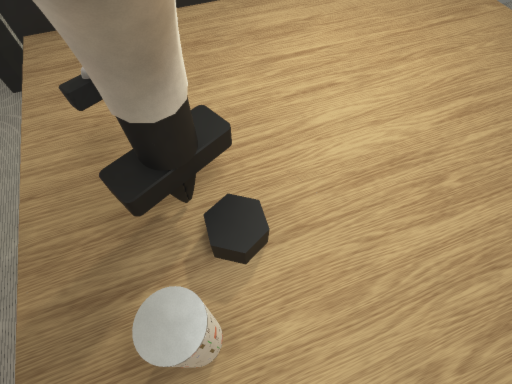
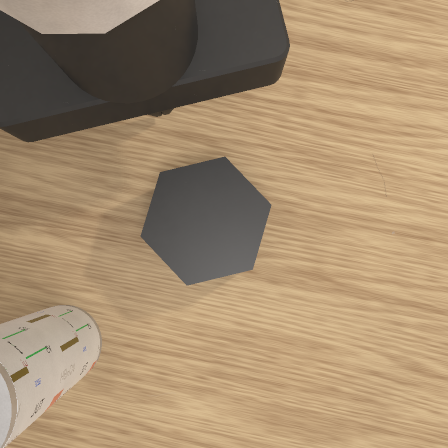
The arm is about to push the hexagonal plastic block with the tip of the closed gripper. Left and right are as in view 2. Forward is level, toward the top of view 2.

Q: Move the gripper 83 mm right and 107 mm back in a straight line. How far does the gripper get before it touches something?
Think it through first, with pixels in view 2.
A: Path of the gripper's tip: [162, 112] to [282, 266]
Height above the table: 10 mm to 10 mm
After 46 mm, a finger hits the hexagonal plastic block at [180, 167].
Answer: About 46 mm
